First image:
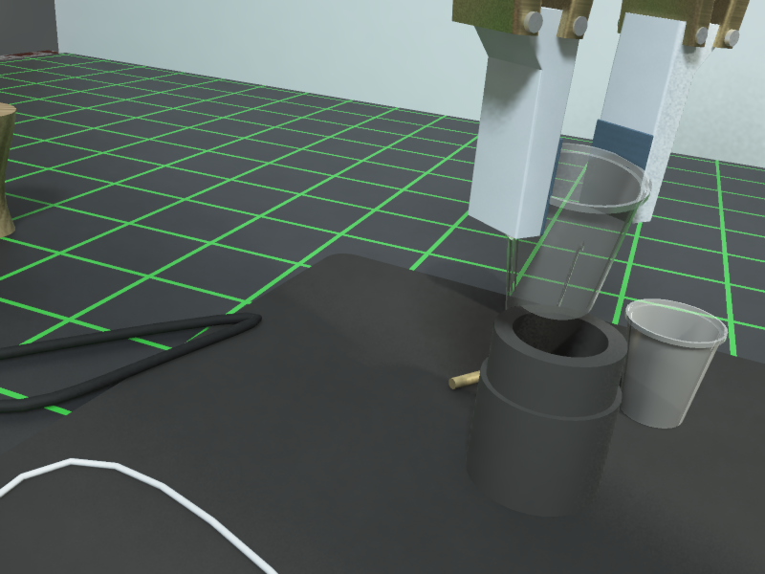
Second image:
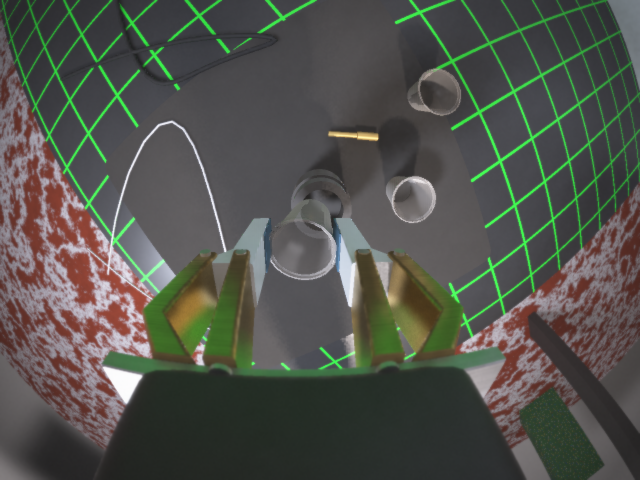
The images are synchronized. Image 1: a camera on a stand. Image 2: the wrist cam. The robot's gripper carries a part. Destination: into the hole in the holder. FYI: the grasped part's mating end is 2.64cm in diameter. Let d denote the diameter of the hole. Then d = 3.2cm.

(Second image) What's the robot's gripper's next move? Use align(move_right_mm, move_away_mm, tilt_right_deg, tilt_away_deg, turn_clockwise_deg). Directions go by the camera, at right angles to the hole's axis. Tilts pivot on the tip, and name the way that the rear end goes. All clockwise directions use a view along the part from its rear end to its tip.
align(8.0, 0.6, 8, -8, 0)
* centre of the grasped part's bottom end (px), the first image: (551, 294)
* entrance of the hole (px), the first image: (560, 333)
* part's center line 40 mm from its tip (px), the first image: (579, 183)
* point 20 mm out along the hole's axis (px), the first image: (571, 278)
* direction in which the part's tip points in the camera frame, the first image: [-0.07, 0.81, 0.59]
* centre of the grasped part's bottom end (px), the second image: (311, 217)
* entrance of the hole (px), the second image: (321, 210)
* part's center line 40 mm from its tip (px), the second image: (302, 248)
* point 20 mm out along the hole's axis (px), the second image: (323, 218)
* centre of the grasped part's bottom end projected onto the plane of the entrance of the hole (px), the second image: (311, 210)
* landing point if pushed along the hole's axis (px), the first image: (543, 338)
